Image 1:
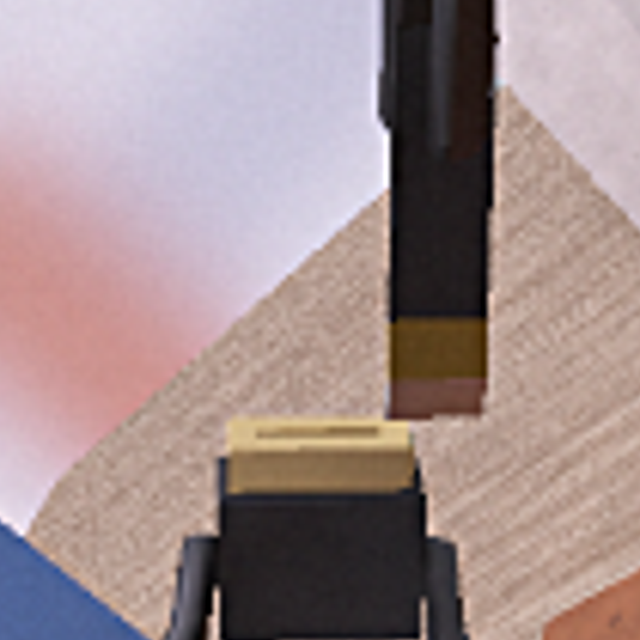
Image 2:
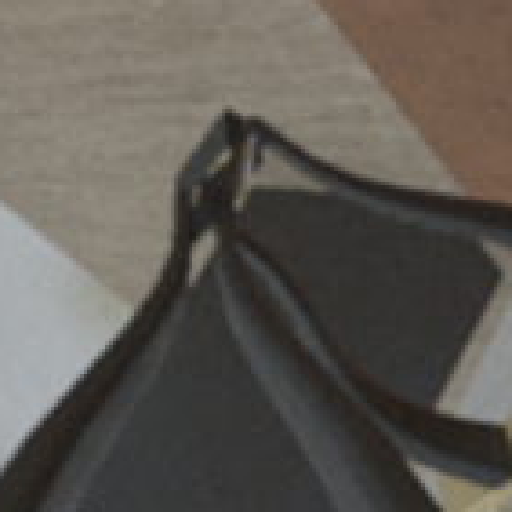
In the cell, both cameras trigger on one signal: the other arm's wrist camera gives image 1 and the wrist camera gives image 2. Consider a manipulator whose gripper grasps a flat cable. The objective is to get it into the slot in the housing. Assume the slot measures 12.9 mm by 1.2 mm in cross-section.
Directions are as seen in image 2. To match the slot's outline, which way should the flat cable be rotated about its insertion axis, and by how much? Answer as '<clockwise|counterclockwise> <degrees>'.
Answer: clockwise 27.2
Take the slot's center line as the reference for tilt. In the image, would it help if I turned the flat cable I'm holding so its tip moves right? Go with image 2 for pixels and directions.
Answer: No
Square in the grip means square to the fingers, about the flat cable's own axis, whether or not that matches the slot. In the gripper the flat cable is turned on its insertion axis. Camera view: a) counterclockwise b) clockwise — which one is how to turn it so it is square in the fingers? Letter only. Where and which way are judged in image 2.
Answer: a
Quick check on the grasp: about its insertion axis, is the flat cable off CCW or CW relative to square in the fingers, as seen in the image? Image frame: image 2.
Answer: CW
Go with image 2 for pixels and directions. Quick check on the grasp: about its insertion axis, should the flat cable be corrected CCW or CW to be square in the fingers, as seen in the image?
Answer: CCW
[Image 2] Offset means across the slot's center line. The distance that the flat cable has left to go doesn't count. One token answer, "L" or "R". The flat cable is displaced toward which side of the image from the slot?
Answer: R
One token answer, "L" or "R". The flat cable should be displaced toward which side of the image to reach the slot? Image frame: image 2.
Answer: L
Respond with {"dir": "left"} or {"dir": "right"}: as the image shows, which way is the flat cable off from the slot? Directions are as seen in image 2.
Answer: {"dir": "right"}
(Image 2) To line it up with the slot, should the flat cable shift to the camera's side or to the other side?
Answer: the other side
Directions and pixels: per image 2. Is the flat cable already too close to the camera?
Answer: Yes
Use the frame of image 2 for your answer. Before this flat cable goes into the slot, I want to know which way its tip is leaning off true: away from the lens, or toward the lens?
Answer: Away from the lens
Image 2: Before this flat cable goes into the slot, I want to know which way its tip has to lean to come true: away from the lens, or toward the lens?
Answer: Toward the lens
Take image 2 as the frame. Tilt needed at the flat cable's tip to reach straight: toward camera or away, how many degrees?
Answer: Toward, 12.4°
